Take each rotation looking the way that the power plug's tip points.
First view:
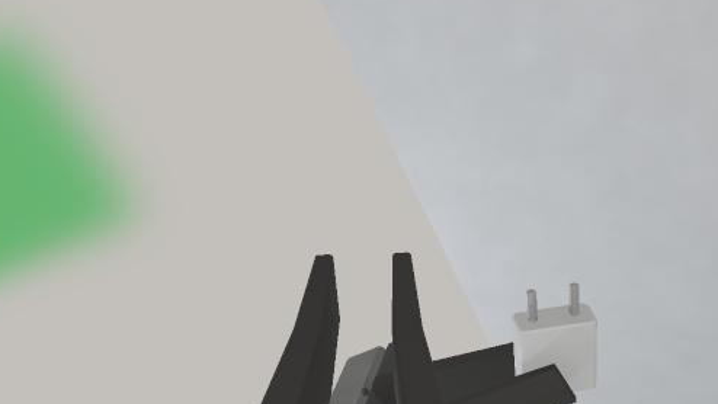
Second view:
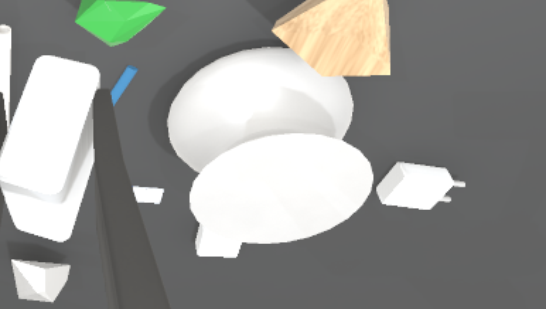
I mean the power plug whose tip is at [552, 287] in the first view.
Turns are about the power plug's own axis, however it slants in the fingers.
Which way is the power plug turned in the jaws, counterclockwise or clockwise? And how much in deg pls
Clockwise, 17 degrees
